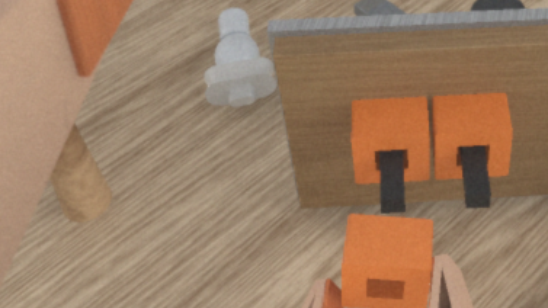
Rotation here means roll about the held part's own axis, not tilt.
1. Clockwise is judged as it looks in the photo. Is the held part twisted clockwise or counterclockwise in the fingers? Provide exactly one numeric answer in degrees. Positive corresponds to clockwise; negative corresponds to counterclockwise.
28.4

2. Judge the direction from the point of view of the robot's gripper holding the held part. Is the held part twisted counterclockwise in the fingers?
no

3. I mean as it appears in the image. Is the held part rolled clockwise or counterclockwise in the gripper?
clockwise
